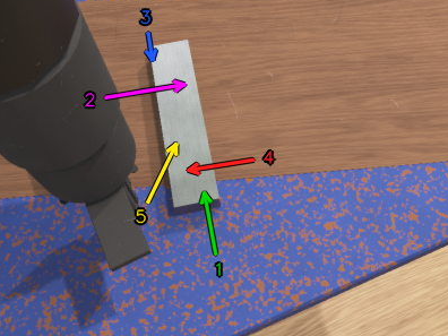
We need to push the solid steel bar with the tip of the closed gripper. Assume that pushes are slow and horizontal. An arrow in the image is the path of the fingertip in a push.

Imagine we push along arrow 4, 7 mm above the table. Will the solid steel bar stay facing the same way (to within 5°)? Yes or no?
No
